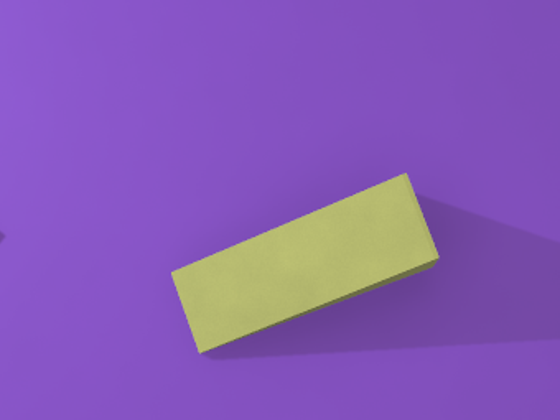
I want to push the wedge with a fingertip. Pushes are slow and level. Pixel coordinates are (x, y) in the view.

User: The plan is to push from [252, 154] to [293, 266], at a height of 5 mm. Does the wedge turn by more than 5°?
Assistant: Yes
